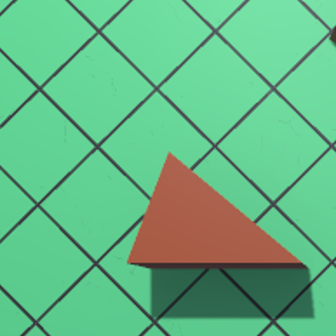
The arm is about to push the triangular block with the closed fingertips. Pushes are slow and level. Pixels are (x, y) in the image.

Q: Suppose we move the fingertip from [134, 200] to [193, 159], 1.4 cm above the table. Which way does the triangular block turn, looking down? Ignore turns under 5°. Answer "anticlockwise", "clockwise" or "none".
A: clockwise
